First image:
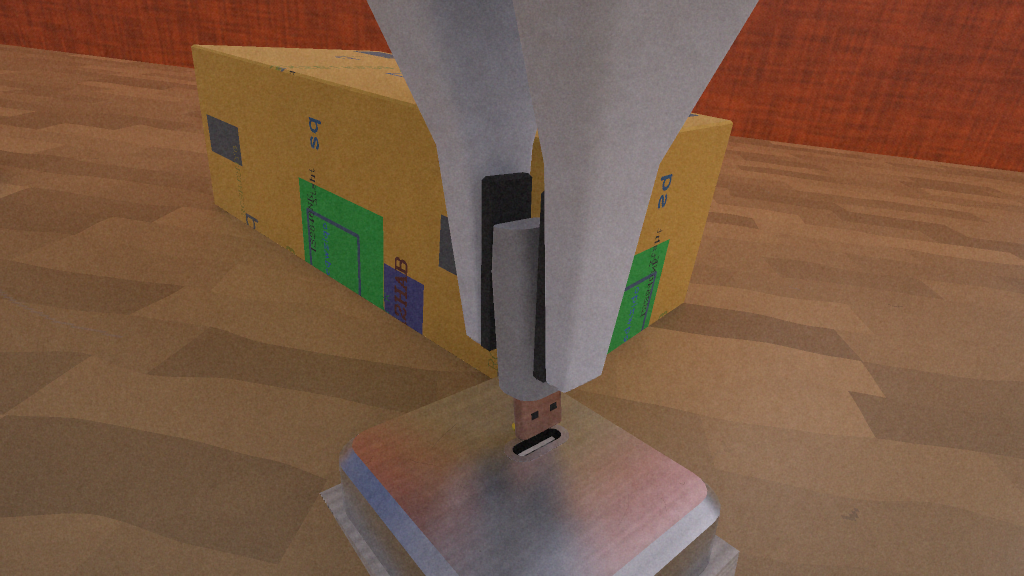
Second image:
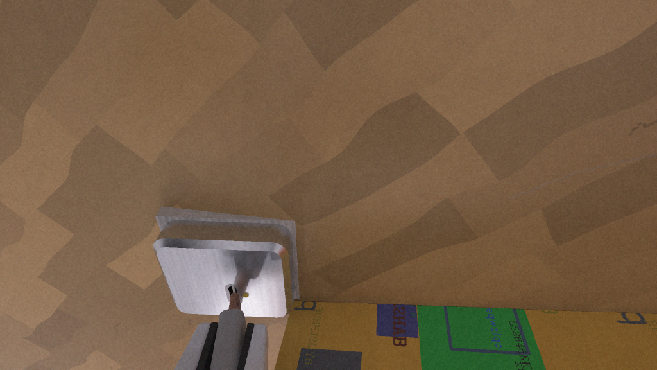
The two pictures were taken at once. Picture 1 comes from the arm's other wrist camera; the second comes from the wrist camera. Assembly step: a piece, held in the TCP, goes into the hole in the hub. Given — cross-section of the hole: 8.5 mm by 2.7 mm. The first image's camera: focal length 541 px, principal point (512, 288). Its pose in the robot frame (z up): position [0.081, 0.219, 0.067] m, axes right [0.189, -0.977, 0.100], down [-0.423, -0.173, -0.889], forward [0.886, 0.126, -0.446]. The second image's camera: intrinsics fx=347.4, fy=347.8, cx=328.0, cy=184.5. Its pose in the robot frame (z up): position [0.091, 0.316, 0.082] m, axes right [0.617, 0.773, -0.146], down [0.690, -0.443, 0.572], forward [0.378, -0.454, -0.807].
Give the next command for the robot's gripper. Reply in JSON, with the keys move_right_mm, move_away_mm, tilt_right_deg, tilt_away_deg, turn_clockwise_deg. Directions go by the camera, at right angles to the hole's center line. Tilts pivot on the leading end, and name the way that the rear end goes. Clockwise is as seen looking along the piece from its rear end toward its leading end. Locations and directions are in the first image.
{"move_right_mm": -0.1, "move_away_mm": -1.5, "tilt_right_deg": 5, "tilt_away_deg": -6, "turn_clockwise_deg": 1}
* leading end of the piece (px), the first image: (539, 428)
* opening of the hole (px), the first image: (537, 441)
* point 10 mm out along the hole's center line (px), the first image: (540, 381)
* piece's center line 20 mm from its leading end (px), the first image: (533, 297)
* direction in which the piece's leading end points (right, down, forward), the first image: [0.05, 0.96, 0.27]
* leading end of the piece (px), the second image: (236, 299)
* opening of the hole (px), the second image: (233, 294)
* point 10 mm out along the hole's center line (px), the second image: (225, 320)
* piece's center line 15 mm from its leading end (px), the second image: (230, 341)
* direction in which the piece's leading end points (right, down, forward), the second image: [-0.10, -0.58, 0.81]
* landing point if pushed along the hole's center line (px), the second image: (237, 296)
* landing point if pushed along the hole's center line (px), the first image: (538, 435)
